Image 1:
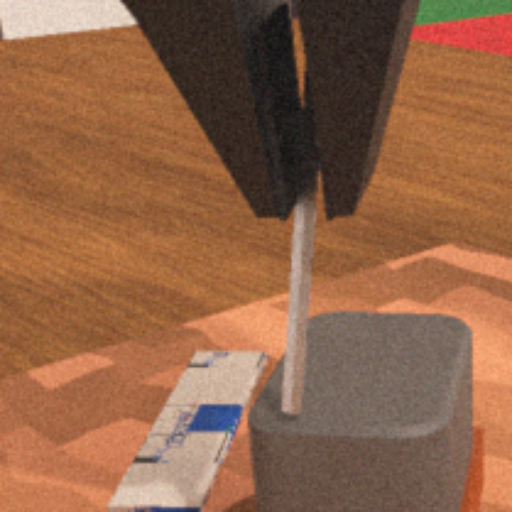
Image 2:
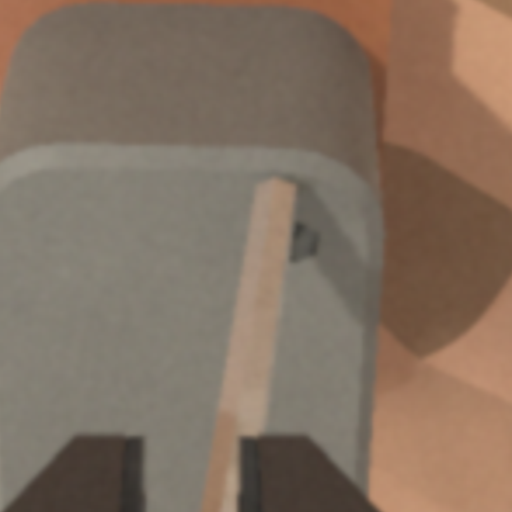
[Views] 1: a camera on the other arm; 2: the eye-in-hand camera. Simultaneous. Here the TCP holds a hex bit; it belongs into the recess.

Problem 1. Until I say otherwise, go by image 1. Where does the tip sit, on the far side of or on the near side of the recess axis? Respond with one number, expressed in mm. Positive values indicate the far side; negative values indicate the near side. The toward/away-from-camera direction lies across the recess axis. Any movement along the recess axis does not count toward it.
-5.9
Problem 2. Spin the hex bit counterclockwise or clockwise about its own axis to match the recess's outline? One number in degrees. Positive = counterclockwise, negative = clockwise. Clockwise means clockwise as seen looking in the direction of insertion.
-6
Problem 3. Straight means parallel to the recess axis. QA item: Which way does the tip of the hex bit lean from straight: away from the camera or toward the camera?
The tip leans 8° toward the camera.
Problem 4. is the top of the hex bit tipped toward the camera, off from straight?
no
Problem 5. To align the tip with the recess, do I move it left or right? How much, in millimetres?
0.0 mm
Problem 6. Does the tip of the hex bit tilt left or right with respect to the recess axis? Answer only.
Left
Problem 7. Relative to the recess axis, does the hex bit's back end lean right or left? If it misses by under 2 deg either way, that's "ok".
Right
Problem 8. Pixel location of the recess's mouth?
[290, 405]
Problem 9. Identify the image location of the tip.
[291, 412]
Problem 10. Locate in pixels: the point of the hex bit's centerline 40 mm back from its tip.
[310, 146]
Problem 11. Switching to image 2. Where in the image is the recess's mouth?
[294, 242]
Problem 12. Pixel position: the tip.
[277, 192]
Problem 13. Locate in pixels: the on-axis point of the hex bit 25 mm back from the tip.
[235, 456]
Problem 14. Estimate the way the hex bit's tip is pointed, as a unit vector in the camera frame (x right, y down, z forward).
[0.15, -0.62, 0.77]
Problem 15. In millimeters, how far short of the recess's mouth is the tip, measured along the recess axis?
1.5 mm
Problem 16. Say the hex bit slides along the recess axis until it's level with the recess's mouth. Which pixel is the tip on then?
[277, 181]
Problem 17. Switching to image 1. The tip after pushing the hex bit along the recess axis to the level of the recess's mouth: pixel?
[292, 420]
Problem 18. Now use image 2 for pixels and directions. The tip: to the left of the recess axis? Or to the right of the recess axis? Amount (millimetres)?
Left, 1.3 mm
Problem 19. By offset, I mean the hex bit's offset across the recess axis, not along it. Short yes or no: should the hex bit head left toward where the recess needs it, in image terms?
No
